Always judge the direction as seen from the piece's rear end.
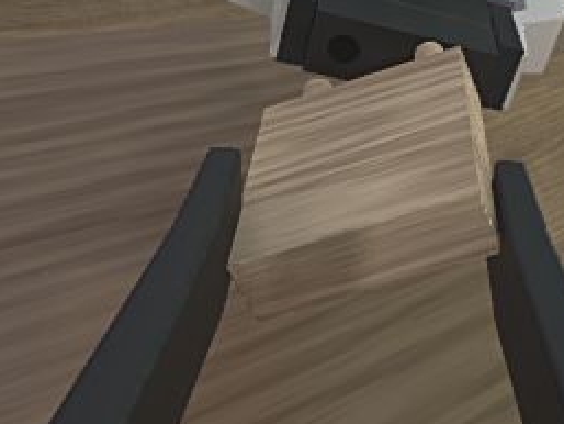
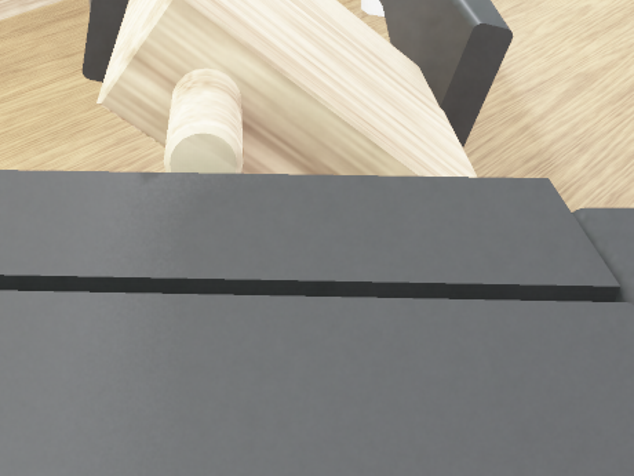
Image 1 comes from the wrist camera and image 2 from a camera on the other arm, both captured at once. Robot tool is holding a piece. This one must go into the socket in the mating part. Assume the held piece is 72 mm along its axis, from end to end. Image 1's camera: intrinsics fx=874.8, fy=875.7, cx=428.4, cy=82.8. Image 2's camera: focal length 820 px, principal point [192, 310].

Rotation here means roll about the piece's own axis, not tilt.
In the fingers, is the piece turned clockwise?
no
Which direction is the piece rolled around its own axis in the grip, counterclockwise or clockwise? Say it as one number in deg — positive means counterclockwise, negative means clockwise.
23.7
